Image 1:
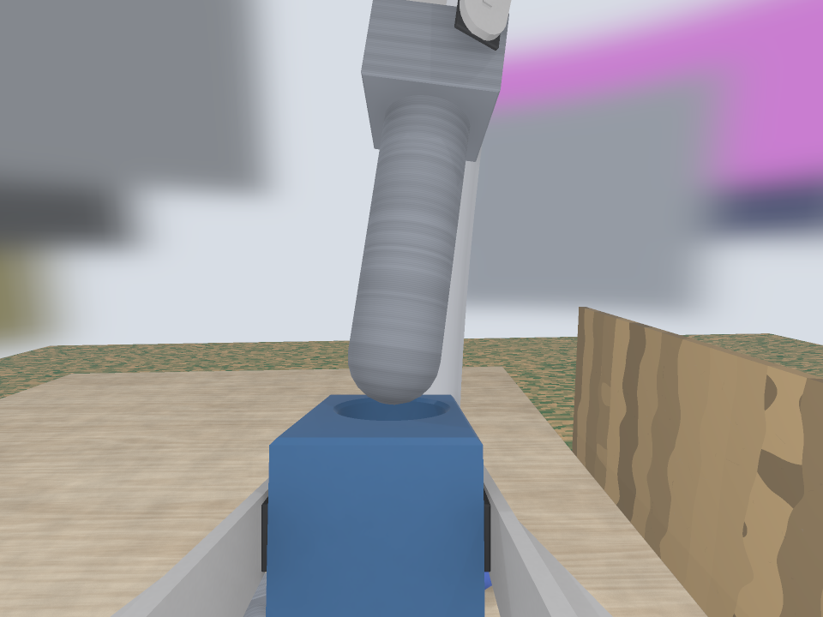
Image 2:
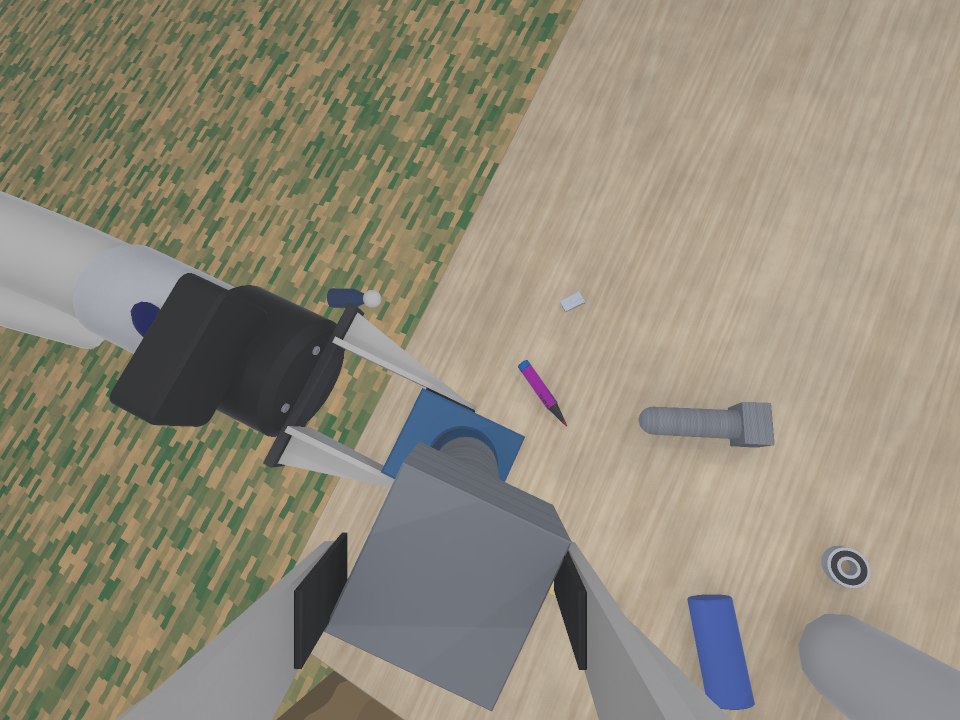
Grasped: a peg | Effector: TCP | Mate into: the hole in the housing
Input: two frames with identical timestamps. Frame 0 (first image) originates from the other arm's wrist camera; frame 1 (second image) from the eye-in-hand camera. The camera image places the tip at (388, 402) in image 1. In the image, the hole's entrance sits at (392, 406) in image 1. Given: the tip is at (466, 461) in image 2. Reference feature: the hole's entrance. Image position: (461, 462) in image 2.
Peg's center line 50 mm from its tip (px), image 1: (409, 249)
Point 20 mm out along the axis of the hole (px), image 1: (392, 341)
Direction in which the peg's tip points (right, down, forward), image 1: [-0.13, 0.98, -0.12]
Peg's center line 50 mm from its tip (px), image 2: (461, 492)
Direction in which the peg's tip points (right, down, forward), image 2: [0.00, 0.00, 1.00]
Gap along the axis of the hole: 0.8 mm
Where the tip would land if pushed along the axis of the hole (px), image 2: (466, 461)
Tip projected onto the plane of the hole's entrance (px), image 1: (388, 405)
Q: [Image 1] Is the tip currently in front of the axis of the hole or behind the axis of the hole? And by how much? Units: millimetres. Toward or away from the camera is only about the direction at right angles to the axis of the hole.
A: Behind, 2.1 mm
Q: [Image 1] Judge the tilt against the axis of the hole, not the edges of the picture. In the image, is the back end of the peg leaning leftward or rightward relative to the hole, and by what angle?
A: Rightward, 8°
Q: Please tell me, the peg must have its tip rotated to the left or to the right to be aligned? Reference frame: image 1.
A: To the right.
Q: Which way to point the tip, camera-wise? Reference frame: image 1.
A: Away from the camera.
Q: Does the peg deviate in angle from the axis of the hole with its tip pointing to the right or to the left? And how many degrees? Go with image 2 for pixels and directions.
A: 0 degrees
